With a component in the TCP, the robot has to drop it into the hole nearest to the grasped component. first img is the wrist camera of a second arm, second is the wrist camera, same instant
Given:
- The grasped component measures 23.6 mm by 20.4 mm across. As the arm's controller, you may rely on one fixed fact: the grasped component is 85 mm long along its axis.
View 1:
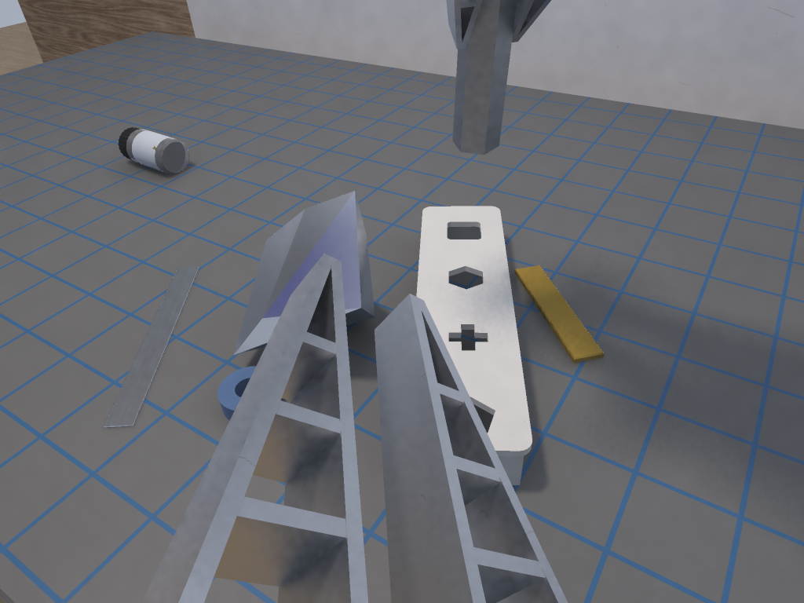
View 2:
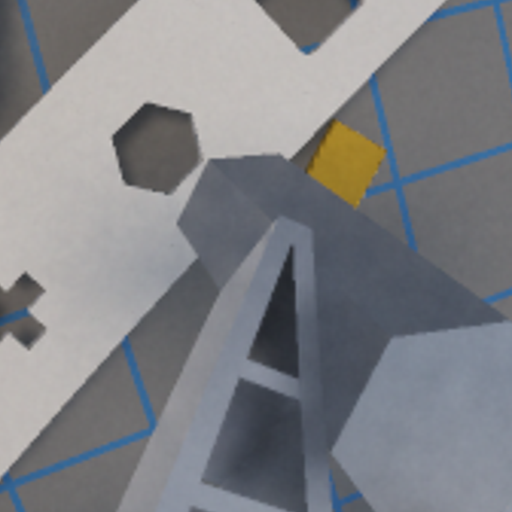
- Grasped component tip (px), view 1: [475, 143]
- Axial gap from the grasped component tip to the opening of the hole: 86.8 mm
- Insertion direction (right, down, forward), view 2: [-0.43, -0.21, 0.88]
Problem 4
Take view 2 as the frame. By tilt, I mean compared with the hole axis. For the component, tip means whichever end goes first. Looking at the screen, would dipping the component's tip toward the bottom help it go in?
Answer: Yes
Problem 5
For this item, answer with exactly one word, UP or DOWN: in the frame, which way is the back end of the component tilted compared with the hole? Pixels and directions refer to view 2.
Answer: DOWN
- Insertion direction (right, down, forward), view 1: [0.04, 0.78, 0.62]
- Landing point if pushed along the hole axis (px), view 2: [150, 170]
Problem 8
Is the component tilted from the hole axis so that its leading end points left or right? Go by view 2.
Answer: Right
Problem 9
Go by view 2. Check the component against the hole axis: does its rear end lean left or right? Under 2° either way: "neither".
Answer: Left
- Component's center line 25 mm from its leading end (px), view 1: [479, 95]
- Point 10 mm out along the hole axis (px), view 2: [166, 151]
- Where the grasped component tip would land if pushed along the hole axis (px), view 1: [470, 282]
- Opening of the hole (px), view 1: [465, 277]
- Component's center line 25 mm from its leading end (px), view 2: [284, 257]
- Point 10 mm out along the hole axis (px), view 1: [466, 263]
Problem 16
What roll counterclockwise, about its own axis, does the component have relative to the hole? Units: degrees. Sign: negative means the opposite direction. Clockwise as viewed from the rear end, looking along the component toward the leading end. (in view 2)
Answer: 19
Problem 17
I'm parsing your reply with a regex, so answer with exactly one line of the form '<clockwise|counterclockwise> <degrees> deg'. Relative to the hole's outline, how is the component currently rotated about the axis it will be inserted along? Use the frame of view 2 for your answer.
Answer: counterclockwise 19 deg
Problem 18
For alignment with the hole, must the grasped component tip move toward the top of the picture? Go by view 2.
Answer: Yes
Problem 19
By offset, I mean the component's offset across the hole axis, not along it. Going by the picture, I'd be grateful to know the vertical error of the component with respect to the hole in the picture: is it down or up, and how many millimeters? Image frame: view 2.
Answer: Down, 5.1 mm
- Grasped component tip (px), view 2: [246, 216]
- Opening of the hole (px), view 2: [158, 148]
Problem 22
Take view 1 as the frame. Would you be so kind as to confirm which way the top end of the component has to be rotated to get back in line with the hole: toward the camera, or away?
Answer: Away
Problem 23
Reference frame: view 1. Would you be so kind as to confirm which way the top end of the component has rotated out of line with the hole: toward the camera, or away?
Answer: Toward
